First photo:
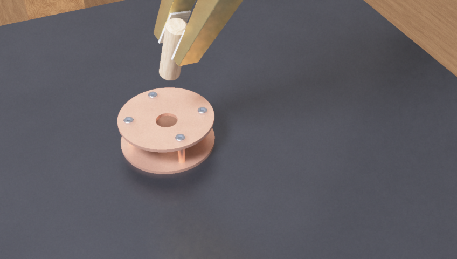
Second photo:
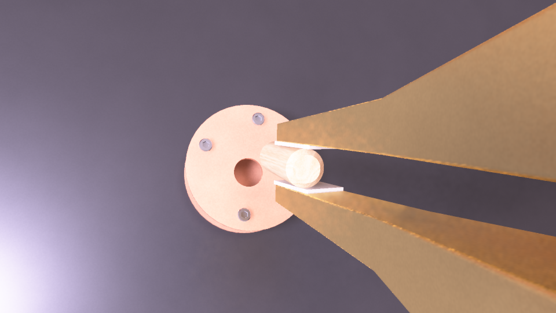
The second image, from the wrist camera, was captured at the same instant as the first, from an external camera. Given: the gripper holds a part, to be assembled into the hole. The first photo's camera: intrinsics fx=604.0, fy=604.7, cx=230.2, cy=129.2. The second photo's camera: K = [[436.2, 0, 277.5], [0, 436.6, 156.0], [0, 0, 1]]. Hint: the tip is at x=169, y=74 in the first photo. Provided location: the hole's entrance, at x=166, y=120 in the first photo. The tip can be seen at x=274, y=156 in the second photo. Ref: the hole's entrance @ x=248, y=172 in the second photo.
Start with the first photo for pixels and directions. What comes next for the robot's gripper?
Swing the part's upper end 8.9 deg to the left and 15.5 deg away from the viewer, pivoting on its tip. Move the part 4.3 mm to the left and 2.8 mm toward the viewer. Then slide it straight in.
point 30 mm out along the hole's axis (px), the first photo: x=163, y=85
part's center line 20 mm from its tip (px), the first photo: x=172, y=53
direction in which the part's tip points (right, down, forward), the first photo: [-0.19, 0.56, 0.81]
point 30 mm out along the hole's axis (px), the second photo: x=259, y=160
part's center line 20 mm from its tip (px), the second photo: x=286, y=161
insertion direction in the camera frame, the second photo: [-0.24, 0.22, 0.95]
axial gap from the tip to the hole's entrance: 36.4 mm
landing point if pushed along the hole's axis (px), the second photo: x=258, y=171
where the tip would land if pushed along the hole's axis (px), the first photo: x=172, y=117
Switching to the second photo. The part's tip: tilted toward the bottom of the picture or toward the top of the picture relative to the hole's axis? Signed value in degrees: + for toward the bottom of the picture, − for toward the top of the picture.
-17.7
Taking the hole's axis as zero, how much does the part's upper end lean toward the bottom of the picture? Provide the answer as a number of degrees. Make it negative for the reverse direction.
17.7
